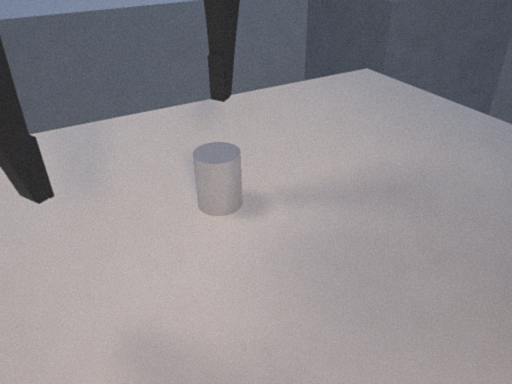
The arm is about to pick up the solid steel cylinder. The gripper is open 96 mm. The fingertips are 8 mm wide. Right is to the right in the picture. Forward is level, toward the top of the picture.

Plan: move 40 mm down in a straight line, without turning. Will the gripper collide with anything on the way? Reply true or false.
true
